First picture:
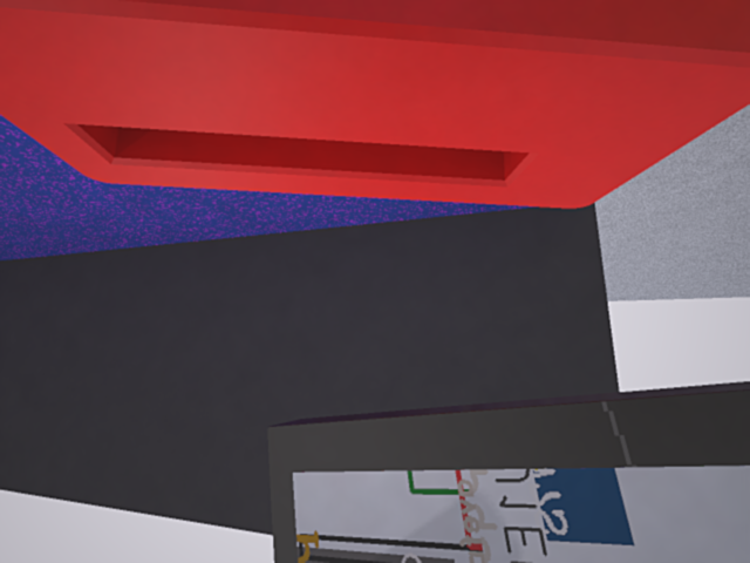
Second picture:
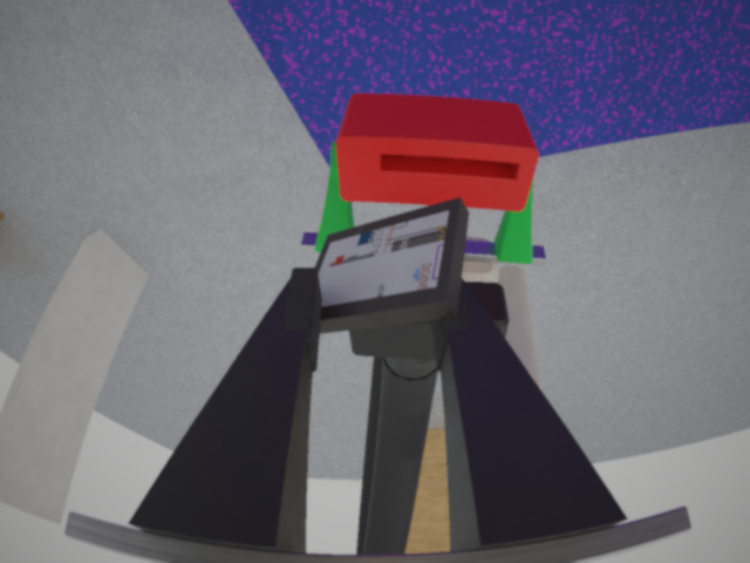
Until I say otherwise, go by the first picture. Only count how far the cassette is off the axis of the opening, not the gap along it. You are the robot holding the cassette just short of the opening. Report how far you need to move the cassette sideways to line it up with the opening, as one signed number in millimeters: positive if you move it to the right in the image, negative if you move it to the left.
-19 mm

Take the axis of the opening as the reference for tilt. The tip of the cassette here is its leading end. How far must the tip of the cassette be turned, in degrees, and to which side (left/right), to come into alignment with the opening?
8 degrees, right

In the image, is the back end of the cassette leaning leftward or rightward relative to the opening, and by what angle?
Rightward, 8°

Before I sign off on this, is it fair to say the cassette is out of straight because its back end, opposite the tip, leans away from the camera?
No

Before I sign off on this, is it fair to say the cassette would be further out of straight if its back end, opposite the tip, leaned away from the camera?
No

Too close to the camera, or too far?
Too close.

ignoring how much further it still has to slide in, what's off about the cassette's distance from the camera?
it's too close
